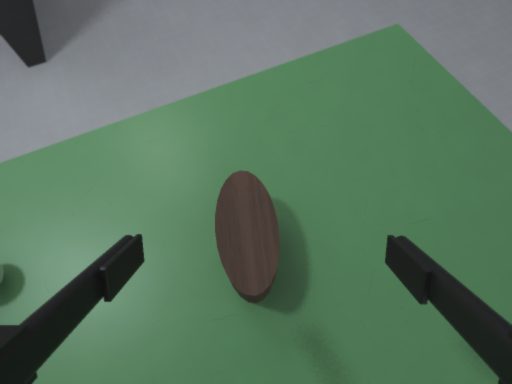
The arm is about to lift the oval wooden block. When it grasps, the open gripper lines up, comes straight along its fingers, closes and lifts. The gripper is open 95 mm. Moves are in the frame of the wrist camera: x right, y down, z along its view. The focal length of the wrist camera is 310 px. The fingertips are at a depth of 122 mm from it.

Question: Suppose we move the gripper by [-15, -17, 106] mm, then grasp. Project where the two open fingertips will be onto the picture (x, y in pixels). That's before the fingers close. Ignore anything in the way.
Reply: [175, 199] and [304, 199]

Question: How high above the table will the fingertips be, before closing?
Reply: 38 mm

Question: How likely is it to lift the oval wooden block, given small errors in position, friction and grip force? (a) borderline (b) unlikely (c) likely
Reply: c

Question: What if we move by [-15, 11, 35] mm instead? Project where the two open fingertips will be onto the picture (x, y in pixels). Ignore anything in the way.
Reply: [138, 257] and [326, 257]

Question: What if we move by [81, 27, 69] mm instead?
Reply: [314, 271] and [470, 272]

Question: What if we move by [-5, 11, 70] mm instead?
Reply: [176, 245] and [330, 246]

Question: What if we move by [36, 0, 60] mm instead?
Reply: [241, 229] and [404, 229]

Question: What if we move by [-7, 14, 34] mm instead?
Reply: [154, 263] and [343, 264]

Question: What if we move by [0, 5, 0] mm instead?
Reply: [143, 259] and [385, 260]

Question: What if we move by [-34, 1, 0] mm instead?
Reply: [58, 249] and [298, 250]

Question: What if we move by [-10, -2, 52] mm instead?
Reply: [159, 226] and [328, 227]
